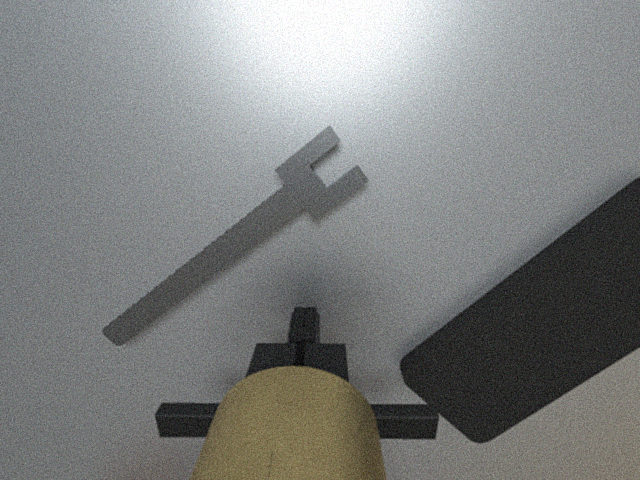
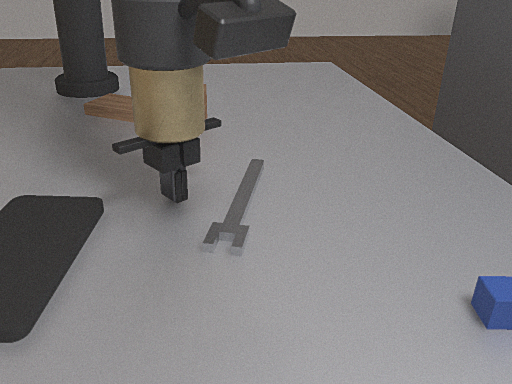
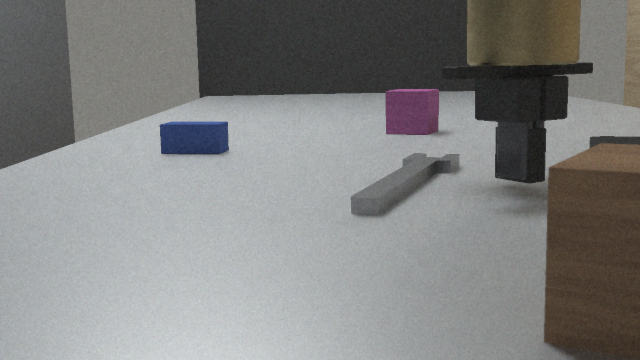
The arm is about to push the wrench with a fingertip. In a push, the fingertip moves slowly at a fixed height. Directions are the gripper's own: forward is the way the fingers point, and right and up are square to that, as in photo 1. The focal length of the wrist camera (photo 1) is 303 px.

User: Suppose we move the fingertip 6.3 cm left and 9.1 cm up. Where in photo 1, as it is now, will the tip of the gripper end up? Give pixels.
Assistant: (159, 149)

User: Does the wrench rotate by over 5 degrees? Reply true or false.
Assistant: true
